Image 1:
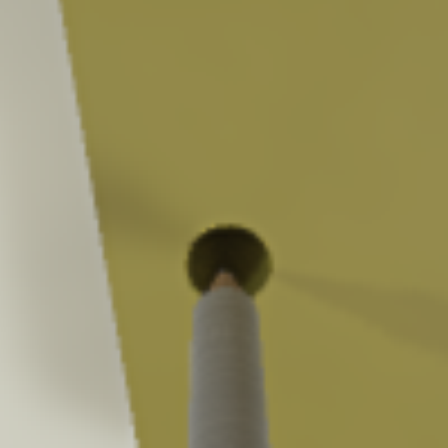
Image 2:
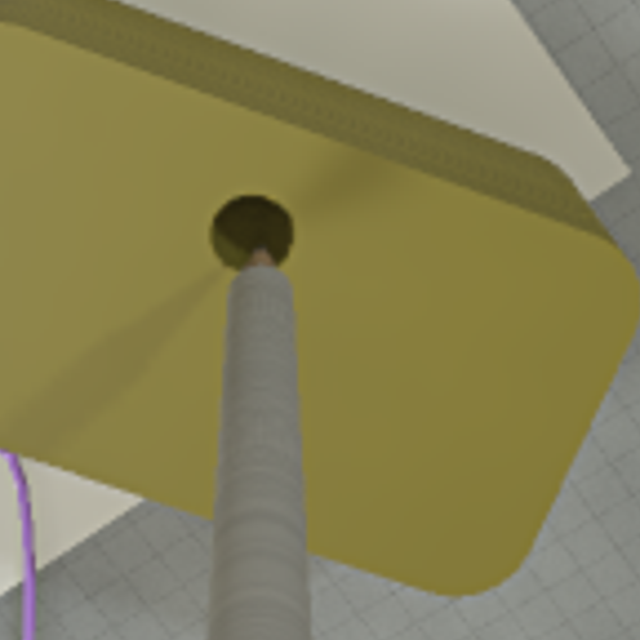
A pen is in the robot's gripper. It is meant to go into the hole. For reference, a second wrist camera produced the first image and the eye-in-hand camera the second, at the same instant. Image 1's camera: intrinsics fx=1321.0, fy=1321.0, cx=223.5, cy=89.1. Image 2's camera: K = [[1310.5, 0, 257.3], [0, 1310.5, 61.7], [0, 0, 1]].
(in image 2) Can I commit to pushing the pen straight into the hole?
Yes. It's lined up and straight, so guide it straight in.
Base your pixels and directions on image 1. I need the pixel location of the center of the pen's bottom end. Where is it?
(224, 270)
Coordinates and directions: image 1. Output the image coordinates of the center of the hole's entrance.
(228, 265)
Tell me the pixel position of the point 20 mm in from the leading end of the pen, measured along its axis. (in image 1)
(225, 328)
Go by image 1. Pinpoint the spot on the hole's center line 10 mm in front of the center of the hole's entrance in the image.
(229, 292)
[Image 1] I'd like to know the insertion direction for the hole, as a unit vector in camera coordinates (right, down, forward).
[0.00, -0.23, 0.97]
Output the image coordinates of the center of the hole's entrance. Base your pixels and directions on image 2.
(252, 235)
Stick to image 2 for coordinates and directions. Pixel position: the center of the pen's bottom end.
(260, 247)
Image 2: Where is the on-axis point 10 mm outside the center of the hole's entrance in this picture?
(251, 261)
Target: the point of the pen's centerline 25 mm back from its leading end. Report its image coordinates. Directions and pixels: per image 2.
(260, 324)
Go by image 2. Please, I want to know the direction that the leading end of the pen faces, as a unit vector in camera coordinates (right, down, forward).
[0.00, -0.24, 0.97]
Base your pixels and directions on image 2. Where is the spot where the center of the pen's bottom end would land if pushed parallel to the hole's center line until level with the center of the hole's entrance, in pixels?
(260, 235)
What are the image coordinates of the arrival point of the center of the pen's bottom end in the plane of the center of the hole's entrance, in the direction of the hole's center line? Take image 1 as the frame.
(224, 258)
